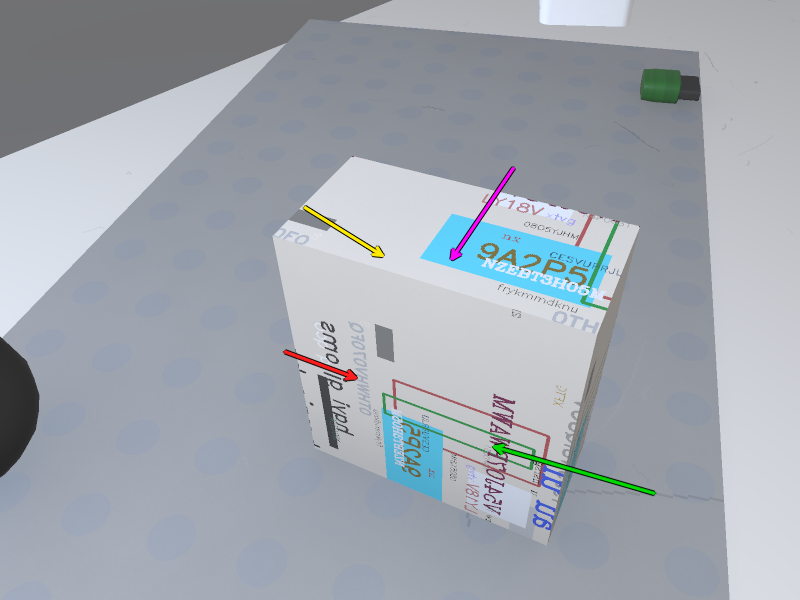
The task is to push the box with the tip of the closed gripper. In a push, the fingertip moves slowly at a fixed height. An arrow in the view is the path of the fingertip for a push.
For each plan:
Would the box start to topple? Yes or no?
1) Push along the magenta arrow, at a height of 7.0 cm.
Yes
